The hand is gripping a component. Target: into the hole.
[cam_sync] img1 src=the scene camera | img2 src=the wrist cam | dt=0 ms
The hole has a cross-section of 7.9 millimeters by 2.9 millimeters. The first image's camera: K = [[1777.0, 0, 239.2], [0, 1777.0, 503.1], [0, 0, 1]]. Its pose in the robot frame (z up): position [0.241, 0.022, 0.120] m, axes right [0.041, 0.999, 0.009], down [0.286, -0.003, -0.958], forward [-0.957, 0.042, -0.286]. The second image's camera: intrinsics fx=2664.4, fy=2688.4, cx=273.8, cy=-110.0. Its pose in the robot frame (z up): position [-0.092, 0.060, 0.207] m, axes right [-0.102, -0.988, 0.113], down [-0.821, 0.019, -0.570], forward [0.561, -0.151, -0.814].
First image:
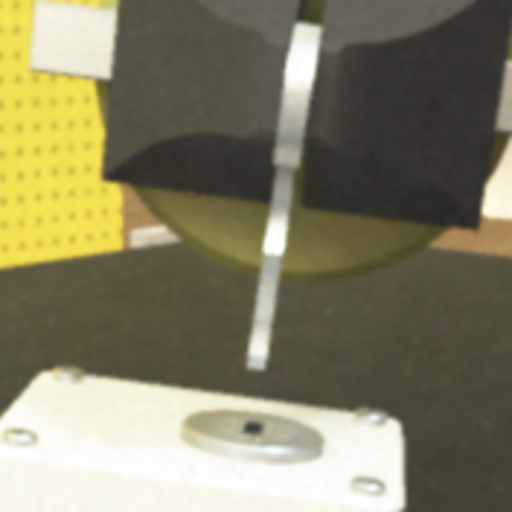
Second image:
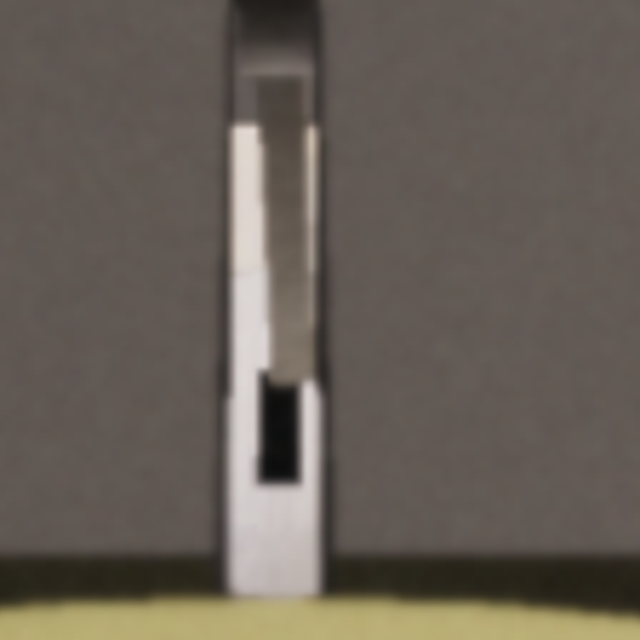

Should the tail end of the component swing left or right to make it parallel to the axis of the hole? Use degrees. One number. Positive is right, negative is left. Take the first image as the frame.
-1
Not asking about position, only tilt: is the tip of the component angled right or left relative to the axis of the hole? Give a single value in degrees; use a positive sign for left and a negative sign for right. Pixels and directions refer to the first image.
1
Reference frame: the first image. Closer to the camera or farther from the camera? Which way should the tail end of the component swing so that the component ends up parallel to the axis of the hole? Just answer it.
Farther
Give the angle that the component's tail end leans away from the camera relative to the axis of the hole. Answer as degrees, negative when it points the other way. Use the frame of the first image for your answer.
-9
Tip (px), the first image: (256, 366)
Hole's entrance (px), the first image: (253, 428)
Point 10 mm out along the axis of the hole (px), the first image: (261, 365)
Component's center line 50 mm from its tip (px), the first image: (306, 39)
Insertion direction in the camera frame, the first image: [-0.12, 0.95, 0.29]
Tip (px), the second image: (293, 359)
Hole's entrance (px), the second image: (279, 427)
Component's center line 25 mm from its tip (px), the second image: (283, 85)
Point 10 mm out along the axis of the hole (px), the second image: (279, 357)
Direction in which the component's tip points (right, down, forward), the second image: [0.03, 0.70, 0.71]
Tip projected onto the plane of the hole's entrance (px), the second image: (292, 427)
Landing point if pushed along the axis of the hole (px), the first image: (248, 427)
